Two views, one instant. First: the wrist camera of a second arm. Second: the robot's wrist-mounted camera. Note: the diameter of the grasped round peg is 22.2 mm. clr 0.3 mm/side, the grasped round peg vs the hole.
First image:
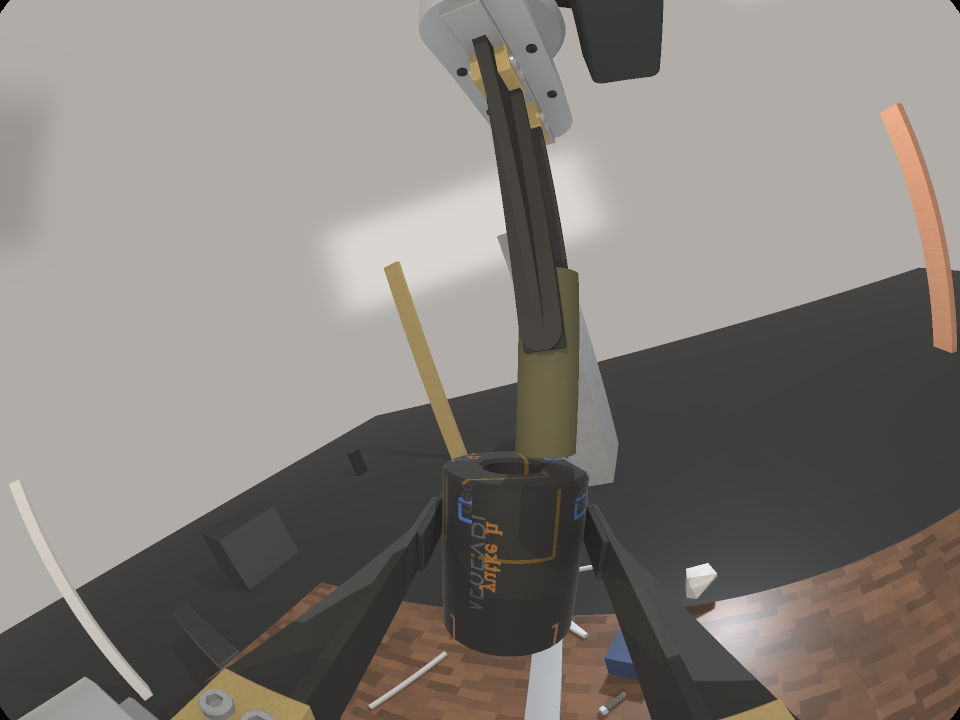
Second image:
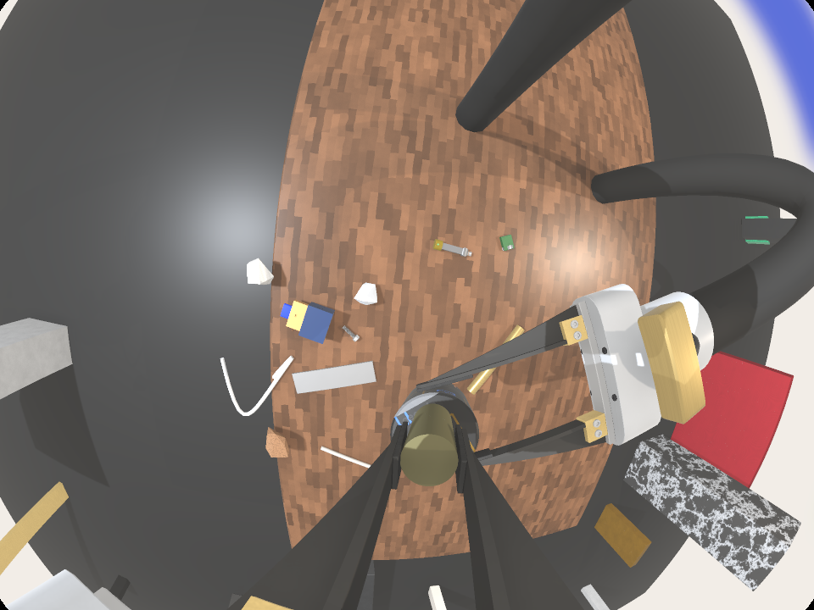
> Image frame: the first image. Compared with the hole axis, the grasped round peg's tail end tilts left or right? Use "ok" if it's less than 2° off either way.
ok
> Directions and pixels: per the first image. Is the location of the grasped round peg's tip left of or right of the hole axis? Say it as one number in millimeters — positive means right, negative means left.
11.8
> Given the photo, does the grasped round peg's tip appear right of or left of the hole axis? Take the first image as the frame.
right
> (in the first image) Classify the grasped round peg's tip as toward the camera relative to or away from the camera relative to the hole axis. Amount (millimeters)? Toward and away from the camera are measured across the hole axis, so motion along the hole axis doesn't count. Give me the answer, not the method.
toward, 1.7 mm
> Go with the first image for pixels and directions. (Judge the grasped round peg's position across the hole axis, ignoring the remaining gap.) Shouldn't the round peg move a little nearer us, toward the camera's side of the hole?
No
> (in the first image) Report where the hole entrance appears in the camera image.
[512, 465]
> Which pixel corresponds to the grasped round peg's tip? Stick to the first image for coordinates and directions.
[545, 451]
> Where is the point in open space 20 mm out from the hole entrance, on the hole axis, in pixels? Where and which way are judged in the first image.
[514, 412]
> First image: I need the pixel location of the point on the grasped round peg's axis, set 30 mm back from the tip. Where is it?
[548, 369]
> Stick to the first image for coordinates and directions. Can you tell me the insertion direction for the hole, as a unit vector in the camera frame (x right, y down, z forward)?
[-0.03, 1.00, -0.04]
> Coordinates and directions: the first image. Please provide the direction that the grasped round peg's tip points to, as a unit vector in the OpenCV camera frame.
[-0.02, 1.00, -0.03]
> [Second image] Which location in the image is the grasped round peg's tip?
[432, 422]
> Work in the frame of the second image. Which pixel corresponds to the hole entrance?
[434, 438]
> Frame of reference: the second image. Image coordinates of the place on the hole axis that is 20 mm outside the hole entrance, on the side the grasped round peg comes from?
[433, 448]
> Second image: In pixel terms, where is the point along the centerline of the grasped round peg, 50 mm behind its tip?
[430, 449]
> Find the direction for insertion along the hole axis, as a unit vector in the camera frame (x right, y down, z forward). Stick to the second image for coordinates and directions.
[0.11, 0.13, 0.99]
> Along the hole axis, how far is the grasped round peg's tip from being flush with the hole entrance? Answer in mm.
6.1 mm
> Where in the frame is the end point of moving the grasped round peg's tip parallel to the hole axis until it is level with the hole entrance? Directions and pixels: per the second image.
[432, 419]
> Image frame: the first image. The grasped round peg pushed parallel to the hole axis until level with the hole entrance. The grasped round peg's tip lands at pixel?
[544, 467]
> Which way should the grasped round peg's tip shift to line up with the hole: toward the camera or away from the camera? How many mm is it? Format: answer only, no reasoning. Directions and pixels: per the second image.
away, 11.8 mm
